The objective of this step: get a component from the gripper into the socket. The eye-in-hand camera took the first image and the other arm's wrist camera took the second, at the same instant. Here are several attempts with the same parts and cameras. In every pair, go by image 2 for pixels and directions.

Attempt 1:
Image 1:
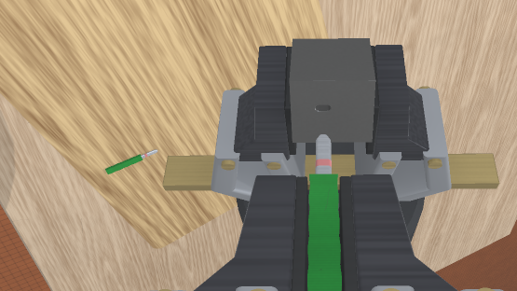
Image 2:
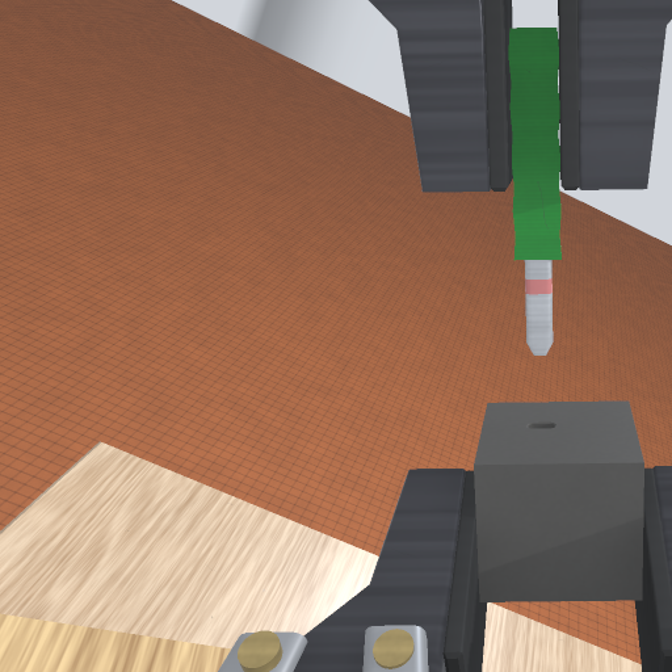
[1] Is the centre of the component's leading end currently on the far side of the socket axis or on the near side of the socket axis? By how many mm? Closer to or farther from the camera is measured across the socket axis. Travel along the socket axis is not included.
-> 0.0 mm
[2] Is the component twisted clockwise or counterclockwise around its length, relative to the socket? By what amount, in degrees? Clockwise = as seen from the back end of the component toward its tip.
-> 0.0°
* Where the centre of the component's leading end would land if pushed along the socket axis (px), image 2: (541, 425)

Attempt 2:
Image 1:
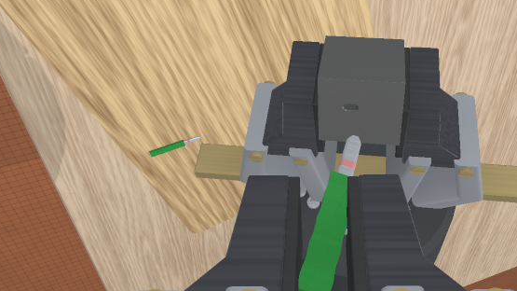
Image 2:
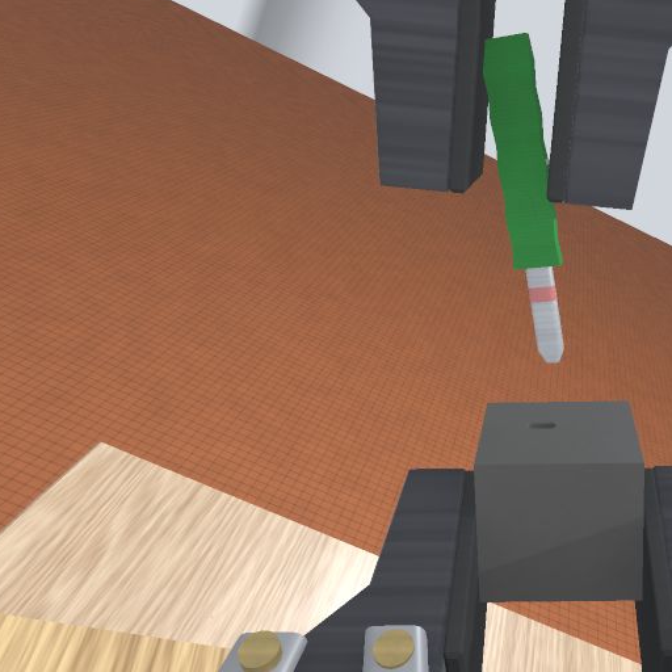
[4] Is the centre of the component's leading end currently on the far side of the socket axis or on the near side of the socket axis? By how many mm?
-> 1.1 mm to the near side
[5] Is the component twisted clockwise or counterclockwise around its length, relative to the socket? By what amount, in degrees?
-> 12.5° clockwise
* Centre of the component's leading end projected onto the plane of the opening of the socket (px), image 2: (554, 428)

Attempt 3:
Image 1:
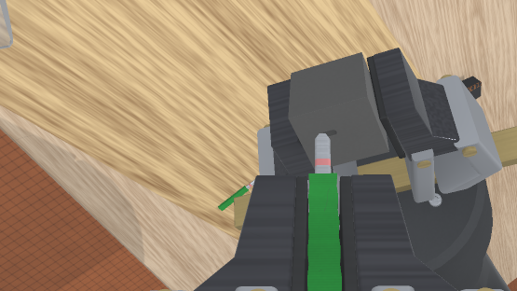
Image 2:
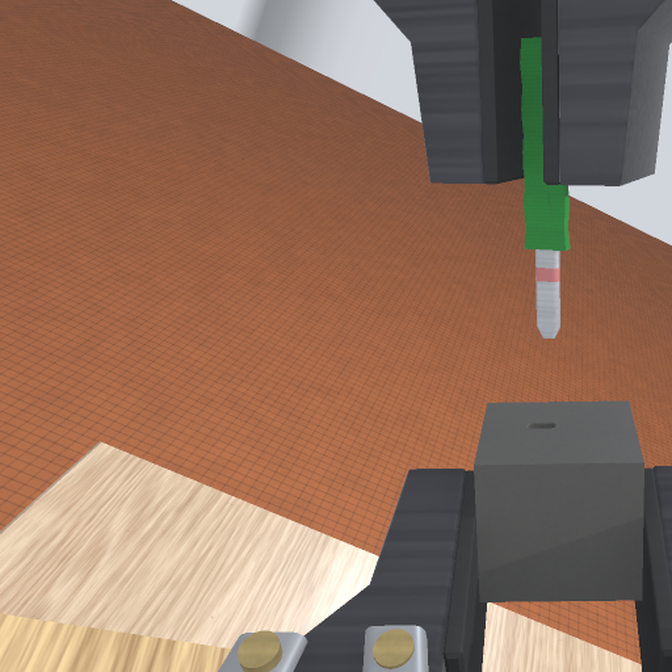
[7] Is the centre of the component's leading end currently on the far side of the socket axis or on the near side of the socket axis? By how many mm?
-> 9.7 mm to the far side
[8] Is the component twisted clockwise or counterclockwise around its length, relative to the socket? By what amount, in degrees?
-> 19.1° clockwise
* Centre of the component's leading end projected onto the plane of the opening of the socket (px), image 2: (549, 400)
